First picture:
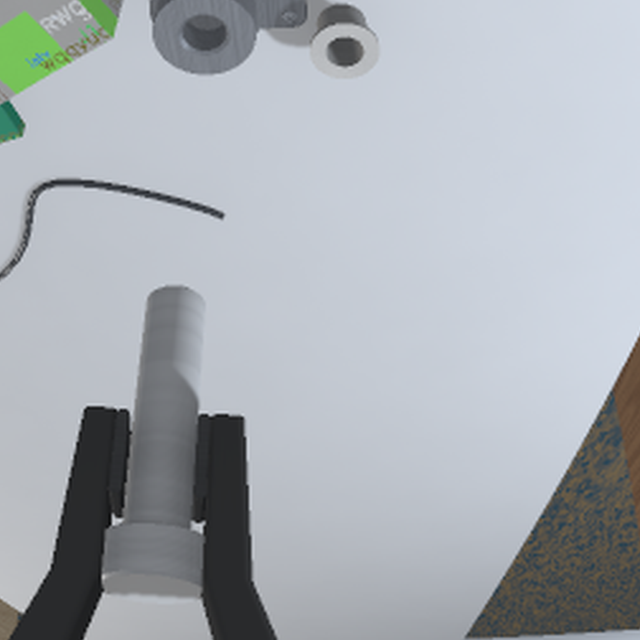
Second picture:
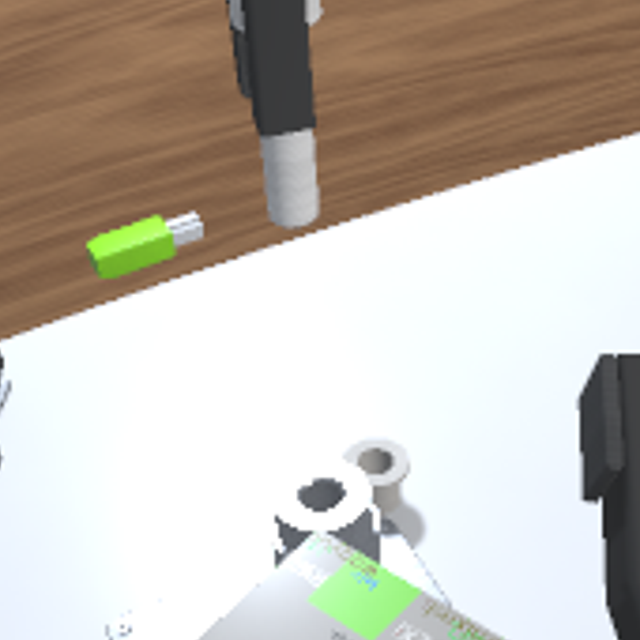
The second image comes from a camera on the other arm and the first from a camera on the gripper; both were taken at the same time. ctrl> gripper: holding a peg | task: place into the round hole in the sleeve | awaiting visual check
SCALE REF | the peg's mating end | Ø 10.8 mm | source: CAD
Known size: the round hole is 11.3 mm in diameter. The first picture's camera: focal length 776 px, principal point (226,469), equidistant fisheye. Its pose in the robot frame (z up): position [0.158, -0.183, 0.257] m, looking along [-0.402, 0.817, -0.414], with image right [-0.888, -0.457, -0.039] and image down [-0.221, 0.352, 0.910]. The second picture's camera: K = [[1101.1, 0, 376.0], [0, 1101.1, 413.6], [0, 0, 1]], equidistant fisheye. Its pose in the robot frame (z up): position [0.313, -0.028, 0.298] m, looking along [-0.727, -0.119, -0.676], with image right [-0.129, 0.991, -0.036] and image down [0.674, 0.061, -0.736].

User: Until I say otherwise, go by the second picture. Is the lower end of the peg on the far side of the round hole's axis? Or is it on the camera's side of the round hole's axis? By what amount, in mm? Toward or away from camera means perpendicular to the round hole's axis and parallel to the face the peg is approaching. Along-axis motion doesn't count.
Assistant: 0 mm
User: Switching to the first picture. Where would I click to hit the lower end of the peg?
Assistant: (176,300)
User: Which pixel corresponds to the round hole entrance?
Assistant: (204,35)
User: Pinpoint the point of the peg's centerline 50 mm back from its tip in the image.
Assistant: (153,564)
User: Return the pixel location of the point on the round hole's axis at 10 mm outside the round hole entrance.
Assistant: (201,56)
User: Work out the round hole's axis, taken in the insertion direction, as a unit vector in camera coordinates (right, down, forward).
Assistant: [0.04, -0.91, 0.41]
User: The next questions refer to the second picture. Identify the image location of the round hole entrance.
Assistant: (321,493)
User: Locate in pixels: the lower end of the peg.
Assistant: (294,216)
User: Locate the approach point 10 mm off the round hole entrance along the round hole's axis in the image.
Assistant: (318,467)
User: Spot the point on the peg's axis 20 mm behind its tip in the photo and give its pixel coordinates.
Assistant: (286,135)
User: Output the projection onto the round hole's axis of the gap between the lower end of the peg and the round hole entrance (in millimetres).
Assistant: 86 mm
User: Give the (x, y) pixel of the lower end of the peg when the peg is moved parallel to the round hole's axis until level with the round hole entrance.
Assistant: (321,494)
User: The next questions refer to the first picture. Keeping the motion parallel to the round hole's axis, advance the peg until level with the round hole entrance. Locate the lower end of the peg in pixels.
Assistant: (203,35)
